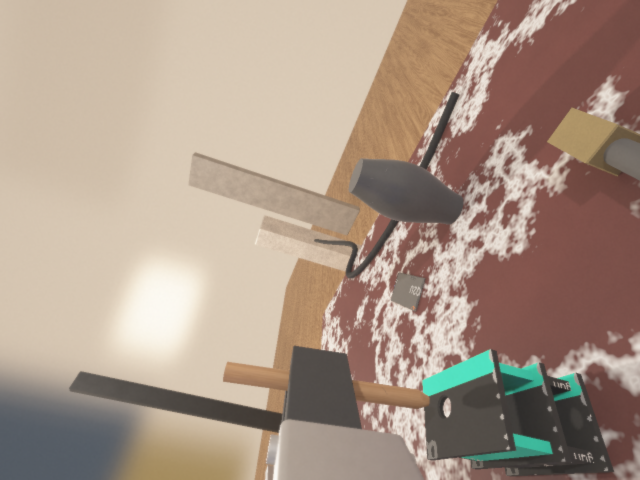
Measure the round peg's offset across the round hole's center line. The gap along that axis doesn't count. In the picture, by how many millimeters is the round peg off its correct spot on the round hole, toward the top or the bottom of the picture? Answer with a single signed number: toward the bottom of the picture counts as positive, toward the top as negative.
-1 mm
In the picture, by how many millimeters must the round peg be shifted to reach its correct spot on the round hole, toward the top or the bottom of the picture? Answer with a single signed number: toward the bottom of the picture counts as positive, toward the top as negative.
+1 mm
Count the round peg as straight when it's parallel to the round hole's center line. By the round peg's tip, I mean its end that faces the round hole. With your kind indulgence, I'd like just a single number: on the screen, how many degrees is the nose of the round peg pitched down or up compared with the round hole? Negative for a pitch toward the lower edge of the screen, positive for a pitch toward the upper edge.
+5°
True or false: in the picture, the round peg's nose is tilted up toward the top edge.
True
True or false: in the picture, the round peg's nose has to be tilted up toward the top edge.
False
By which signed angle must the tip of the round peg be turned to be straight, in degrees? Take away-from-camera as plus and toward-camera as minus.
+9°
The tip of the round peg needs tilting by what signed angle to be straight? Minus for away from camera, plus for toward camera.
-9°
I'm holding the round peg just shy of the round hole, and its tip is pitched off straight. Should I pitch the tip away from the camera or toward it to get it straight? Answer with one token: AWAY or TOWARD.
AWAY
